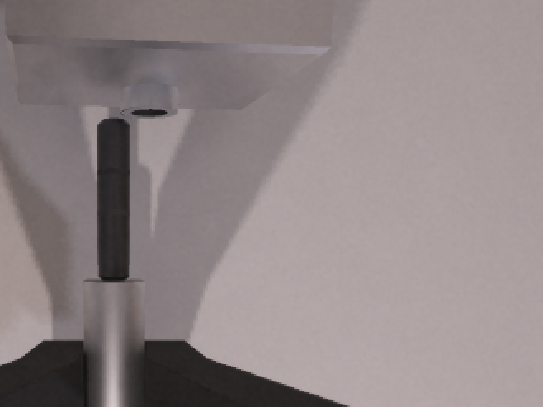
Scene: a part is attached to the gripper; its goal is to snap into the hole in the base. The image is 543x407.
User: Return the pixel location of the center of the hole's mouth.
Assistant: (149, 112)
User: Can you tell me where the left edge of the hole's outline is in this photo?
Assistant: (131, 112)
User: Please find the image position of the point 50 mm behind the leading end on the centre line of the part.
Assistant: (113, 378)
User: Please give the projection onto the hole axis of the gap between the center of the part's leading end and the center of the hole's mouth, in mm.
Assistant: 0 mm
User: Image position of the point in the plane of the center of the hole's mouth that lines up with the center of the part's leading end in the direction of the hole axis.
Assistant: (113, 119)
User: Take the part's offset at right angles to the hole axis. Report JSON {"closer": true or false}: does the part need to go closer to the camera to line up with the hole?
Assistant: {"closer": true}
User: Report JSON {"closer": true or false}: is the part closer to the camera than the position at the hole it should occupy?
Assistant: {"closer": false}
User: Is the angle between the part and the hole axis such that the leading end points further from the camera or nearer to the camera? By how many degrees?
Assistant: 0 degrees
